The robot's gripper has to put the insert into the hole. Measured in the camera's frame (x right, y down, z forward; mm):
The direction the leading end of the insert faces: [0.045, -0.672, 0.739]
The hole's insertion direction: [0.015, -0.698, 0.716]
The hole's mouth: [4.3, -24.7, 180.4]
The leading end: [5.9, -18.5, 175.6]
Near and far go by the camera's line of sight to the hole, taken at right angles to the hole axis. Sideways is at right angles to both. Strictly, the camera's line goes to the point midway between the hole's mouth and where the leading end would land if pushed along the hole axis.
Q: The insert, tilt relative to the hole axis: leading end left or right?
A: right
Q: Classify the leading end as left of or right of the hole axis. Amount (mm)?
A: right, 1.7 mm
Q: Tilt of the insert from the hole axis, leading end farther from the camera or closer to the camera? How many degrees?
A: farther, 2.0 deg
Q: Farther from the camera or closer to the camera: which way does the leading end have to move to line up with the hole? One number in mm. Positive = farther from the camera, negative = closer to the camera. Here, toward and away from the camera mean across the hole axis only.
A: -1.2
